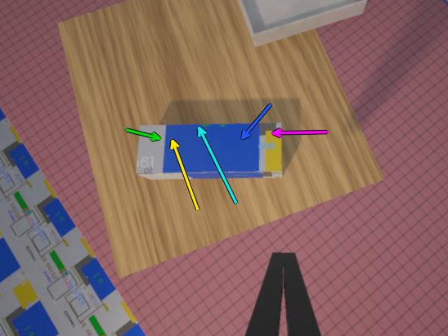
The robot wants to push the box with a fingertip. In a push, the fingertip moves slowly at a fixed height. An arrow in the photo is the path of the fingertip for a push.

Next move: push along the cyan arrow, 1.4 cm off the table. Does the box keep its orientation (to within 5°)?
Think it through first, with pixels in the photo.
The push goes from (235, 202) to (199, 128).
In the photo, it goes mostly up.
The center of mass is at (213, 152).
The push's line passes through the center of mass.
Pushing up, through the center of mass, slides it with almost no turn.
Answer: Yes.
